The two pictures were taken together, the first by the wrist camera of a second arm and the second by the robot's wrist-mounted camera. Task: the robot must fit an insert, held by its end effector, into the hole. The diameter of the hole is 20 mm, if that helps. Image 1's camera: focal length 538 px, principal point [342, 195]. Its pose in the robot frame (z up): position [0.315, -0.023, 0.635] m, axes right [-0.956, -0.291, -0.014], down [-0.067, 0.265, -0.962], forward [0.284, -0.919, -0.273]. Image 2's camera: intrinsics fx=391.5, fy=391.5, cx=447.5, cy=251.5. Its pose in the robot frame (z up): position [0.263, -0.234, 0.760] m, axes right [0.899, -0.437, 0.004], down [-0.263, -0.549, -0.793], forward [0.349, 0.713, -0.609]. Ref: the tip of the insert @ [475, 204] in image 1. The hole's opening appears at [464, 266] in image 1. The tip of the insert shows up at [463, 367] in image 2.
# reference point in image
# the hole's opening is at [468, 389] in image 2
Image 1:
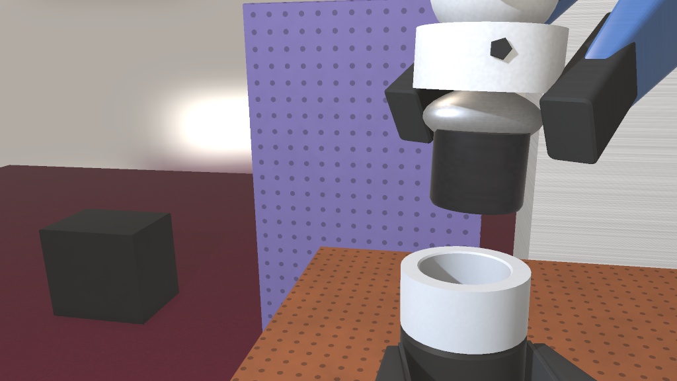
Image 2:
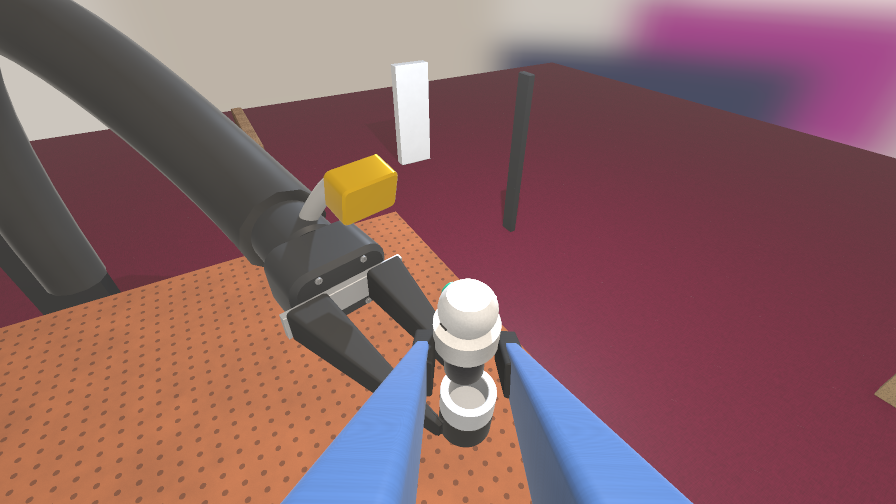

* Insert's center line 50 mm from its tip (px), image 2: [468, 298]
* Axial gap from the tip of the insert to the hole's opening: 15 mm
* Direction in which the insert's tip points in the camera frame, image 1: [-0.03, 0.98, 0.21]
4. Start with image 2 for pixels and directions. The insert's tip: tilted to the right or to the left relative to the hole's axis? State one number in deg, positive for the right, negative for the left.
1.2
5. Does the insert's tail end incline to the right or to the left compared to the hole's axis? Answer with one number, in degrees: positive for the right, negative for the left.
-1.2
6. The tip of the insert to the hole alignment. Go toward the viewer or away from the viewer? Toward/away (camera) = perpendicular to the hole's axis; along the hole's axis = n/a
Toward
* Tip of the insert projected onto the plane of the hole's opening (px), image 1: [472, 272]
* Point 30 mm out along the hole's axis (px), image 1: [468, 132]
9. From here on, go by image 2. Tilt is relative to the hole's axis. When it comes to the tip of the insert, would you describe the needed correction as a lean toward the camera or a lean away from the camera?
Toward
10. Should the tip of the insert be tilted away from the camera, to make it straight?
No
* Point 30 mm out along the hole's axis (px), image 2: [473, 353]
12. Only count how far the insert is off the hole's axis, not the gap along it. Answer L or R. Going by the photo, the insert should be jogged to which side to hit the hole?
R
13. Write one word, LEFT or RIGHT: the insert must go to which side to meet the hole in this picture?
RIGHT
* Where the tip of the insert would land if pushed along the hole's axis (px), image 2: [461, 385]
